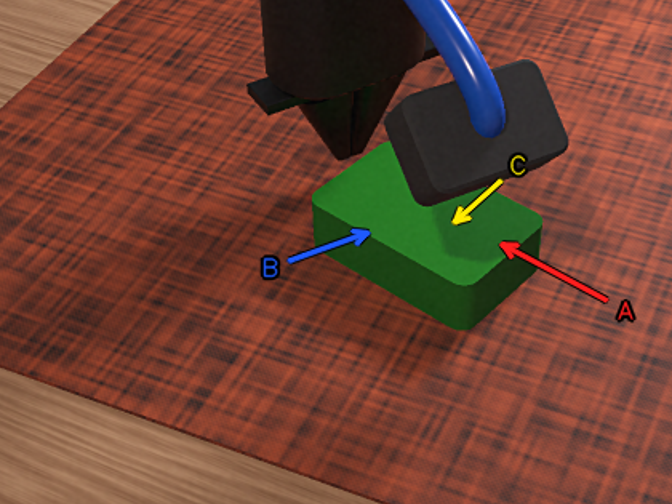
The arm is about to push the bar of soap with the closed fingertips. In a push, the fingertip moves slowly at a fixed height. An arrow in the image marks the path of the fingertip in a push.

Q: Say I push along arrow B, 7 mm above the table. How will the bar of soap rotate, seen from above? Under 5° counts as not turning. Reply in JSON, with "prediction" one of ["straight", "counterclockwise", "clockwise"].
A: {"prediction": "clockwise"}
